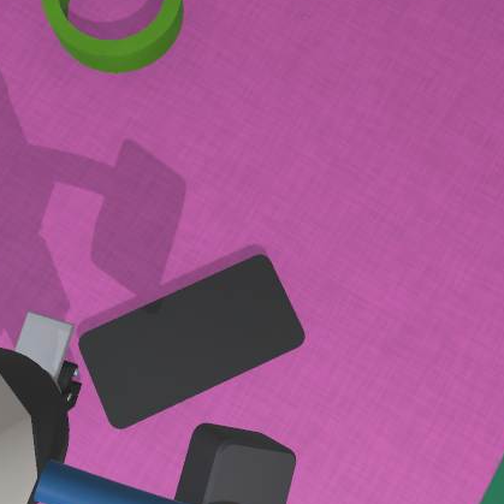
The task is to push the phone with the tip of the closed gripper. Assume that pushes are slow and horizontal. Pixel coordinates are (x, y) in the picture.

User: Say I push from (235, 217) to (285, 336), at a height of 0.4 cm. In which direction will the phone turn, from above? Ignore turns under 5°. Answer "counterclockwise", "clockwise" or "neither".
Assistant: clockwise

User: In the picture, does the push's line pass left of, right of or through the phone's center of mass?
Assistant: Right of it

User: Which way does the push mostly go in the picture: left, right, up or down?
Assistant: down
